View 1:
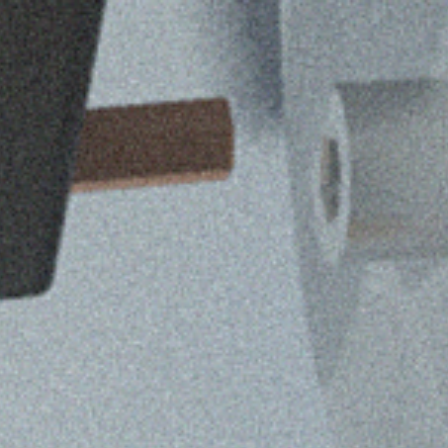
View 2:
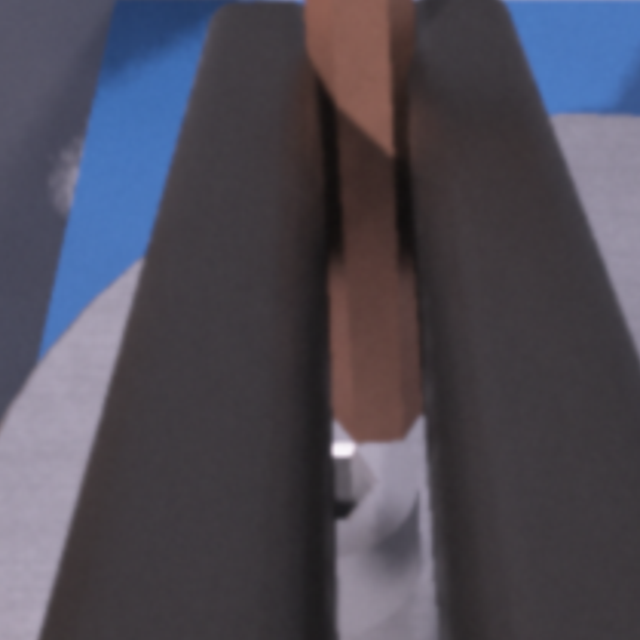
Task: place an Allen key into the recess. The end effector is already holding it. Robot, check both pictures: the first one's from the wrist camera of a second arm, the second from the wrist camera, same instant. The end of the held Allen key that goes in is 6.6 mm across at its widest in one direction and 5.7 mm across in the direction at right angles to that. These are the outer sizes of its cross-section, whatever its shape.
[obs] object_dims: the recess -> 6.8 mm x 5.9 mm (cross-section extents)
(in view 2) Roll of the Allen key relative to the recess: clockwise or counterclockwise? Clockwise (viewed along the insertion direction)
Counterclockwise
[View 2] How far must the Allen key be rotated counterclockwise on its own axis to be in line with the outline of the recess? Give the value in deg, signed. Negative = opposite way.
-4.5
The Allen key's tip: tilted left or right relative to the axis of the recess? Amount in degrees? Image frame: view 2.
Left, 0.3°
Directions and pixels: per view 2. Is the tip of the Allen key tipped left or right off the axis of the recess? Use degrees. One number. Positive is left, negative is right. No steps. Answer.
0.3
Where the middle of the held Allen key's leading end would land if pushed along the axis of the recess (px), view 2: [381, 483]
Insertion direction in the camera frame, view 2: [0.00, 0.77, 0.64]
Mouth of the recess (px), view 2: [324, 482]
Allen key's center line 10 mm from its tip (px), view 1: [102, 149]
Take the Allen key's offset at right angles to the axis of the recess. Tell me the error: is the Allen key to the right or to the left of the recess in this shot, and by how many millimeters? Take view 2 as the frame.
To the right, 4.1 millimeters
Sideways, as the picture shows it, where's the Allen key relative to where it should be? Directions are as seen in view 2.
Too far right
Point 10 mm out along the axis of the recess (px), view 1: [201, 183]
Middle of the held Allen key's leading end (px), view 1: [229, 138]
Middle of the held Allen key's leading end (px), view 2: [378, 416]
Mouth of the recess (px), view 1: [330, 175]
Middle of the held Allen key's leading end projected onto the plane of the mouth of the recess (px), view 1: [321, 132]
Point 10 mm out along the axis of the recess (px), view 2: [316, 389]
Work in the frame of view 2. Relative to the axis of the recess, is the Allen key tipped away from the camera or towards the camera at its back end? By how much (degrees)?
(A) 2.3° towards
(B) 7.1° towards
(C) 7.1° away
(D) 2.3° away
D
